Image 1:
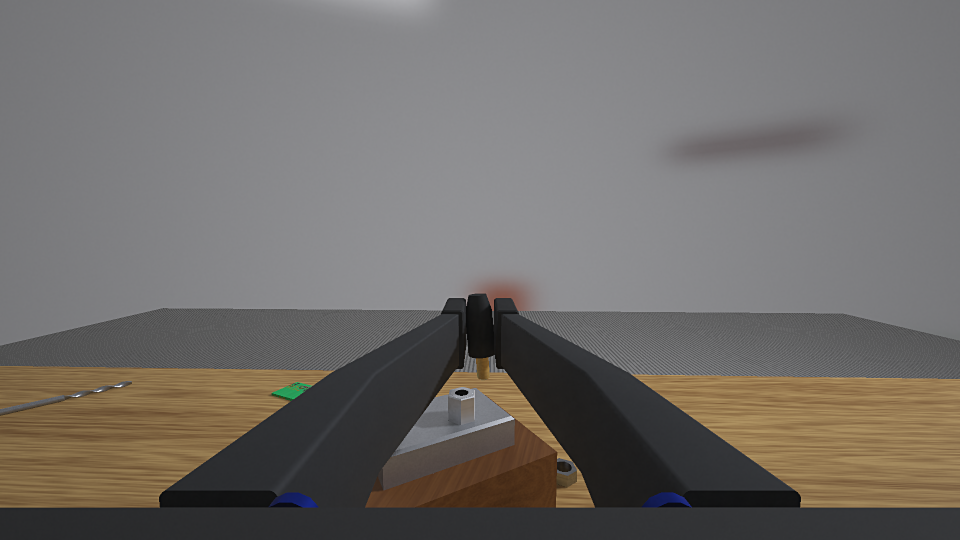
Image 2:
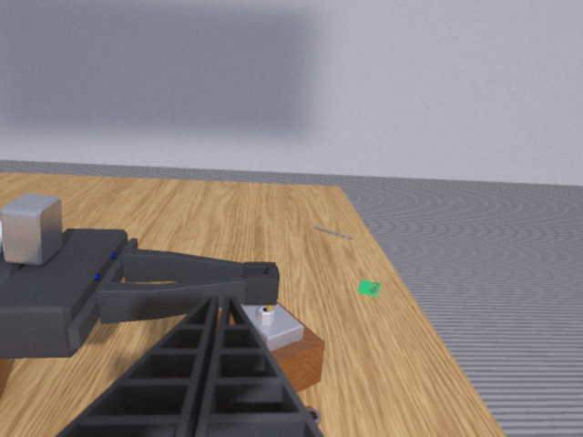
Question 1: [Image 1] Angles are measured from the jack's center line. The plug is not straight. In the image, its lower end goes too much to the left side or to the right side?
right
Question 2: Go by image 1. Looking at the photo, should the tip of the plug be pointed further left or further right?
It should be pointed further left.
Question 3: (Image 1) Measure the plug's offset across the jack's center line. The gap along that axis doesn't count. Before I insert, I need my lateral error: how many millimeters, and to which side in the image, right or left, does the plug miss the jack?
9.5 mm, right
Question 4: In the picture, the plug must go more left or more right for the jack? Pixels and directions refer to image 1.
More left
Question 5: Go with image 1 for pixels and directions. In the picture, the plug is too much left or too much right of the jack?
Too much right
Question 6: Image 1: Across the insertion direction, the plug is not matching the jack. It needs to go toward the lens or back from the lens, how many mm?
Toward the lens, 1.9 mm.
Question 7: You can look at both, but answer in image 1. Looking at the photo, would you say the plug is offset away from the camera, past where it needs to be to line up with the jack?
Yes
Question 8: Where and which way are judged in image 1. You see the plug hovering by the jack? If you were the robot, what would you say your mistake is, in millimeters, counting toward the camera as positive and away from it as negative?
-1.9 mm
